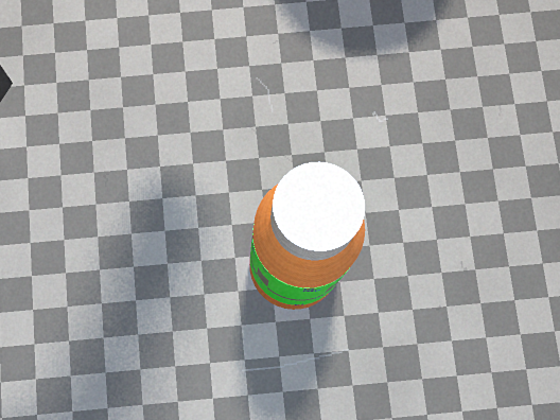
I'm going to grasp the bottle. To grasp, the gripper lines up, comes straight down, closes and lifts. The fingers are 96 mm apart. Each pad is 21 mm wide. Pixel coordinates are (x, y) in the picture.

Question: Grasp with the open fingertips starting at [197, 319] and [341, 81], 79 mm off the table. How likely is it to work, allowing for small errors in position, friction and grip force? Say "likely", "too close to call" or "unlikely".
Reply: too close to call
